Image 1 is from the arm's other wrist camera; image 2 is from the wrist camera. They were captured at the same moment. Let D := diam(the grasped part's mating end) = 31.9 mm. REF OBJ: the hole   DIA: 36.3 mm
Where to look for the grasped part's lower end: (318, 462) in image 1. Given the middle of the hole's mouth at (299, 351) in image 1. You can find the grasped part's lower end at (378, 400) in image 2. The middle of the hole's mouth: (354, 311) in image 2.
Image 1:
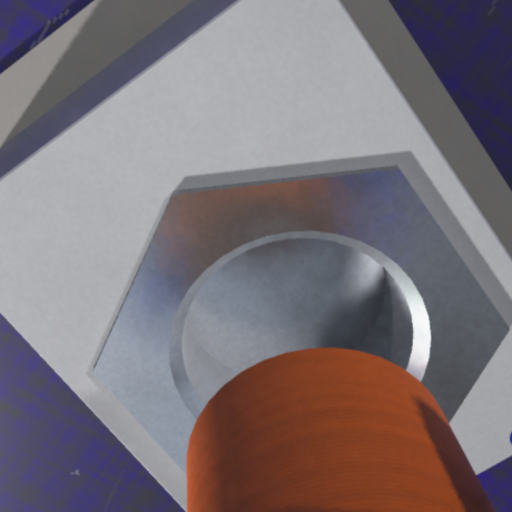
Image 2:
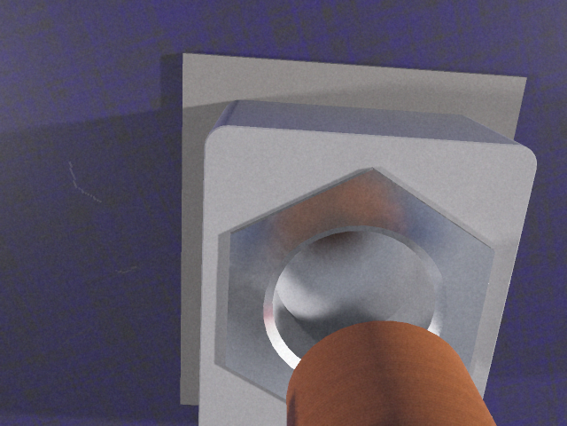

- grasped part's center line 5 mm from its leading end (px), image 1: (325, 492)
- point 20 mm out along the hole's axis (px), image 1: (322, 435)
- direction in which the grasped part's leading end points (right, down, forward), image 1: [0.00, -0.33, 0.94]
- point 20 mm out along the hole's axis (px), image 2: (369, 367)
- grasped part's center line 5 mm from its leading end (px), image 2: (383, 421)
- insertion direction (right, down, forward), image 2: [0.00, -0.33, 0.94]
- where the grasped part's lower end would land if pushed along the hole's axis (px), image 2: (357, 319)
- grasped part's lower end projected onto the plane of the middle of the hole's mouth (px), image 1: (288, 344)

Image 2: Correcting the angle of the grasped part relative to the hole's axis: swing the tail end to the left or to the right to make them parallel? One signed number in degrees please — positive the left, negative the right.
-0.1

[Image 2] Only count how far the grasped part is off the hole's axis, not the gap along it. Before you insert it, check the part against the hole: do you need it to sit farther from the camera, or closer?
Closer

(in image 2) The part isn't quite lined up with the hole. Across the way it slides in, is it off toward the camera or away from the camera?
away

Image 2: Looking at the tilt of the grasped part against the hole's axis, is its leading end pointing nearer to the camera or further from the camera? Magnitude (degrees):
nearer, 0.1°
